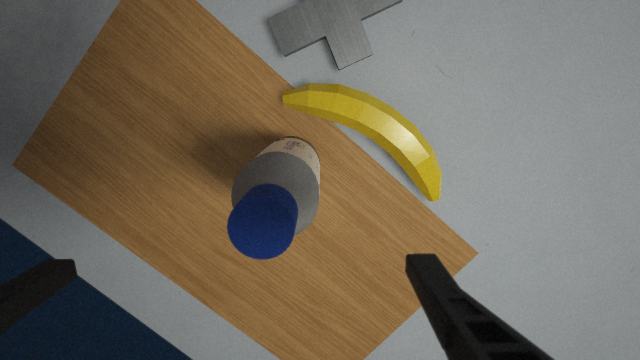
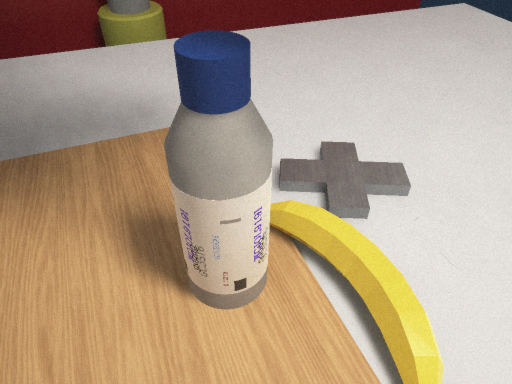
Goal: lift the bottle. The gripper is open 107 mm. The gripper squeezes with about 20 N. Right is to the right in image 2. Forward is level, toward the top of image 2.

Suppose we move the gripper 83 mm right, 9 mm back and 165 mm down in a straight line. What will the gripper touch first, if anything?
The bottle
